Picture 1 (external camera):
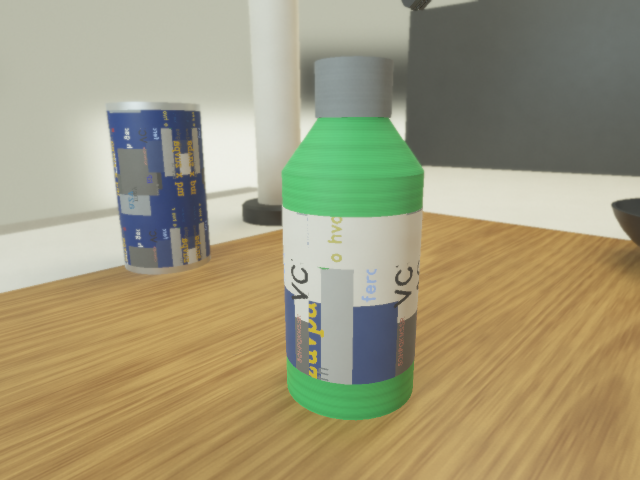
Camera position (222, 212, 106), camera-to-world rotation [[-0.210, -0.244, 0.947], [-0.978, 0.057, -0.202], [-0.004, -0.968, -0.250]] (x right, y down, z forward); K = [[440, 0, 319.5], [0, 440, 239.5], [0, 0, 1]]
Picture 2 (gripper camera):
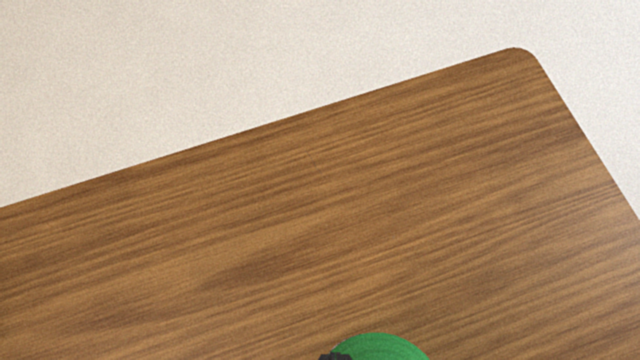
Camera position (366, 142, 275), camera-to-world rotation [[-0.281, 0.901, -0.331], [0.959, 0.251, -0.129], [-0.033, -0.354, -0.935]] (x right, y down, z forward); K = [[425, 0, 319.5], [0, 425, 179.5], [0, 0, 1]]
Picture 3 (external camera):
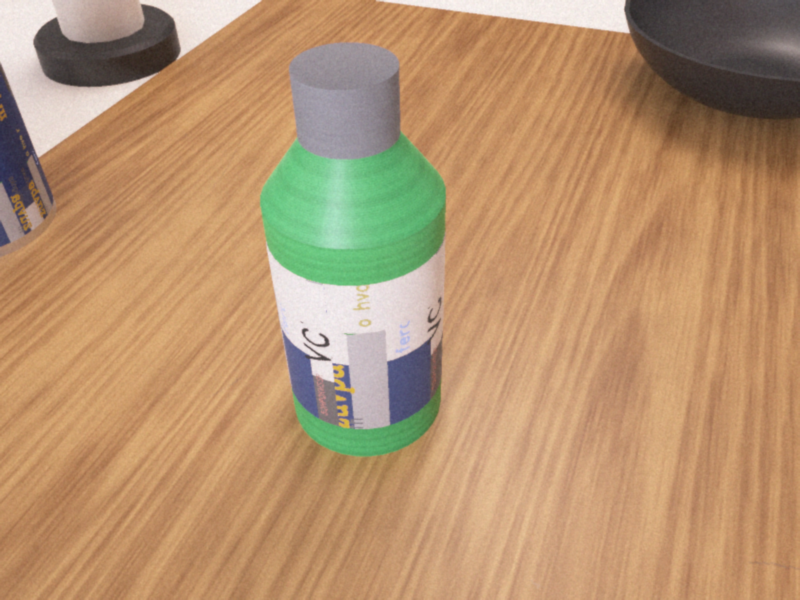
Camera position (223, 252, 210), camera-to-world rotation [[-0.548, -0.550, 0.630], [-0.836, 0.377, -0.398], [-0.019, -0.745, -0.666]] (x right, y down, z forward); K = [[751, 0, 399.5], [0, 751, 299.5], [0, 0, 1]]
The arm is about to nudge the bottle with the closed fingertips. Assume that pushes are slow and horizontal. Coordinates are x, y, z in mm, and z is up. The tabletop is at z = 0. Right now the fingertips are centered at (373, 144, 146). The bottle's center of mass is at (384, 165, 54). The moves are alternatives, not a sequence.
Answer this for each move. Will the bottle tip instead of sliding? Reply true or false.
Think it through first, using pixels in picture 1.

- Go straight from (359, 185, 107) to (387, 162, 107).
Center of mass: (351, 260)
Path: (312, 120) to (358, 121)
The push is 107 mm up, and the edge of the base is 27 mm past the center of mass.
Tipping takes table friction over about 0.3, and most tables have more.
Answer: true

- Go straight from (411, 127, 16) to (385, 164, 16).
Center of mass: (351, 260)
Path: (409, 313) to (352, 345)
The push is 16 mm up, and the edge of the base is 27 mm past the center of mass.
Tipping takes table friction over about 1.7, and most tables have less.
Answer: false

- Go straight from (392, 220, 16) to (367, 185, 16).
Center of mass: (351, 260)
Path: (216, 351) to (312, 373)
The push is 16 mm up, and the edge of the base is 27 mm past the center of mass.
Tipping takes table friction over about 1.7, and most tables have less.
Answer: false

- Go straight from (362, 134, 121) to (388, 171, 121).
Center of mass: (351, 260)
Path: (462, 76) to (333, 82)
The push is 121 mm up, and the edge of the base is 27 mm past the center of mass.
Tipping takes table friction over about 0.2, and most tables have more.
Answer: true

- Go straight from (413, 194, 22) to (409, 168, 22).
Center of mass: (351, 260)
Path: (273, 311) to (329, 310)
The push is 22 mm up, and the edge of the base is 27 mm past the center of mass.
Tipping takes table friction over about 1.2, and most tables have less.
Answer: false

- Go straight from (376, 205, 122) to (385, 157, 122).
Center of mass: (351, 260)
Path: (241, 74) to (372, 79)
The push is 122 mm up, and the edge of the base is 27 mm past the center of mass.
Tipping takes table friction over about 0.2, and most tables have more.
Answer: true

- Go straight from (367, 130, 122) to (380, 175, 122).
Center of mass: (351, 260)
Path: (466, 76) to (327, 78)
The push is 122 mm up, and the edge of the base is 27 mm past the center of mass.
Tipping takes table friction over about 0.2, and most tables have more.
Answer: true
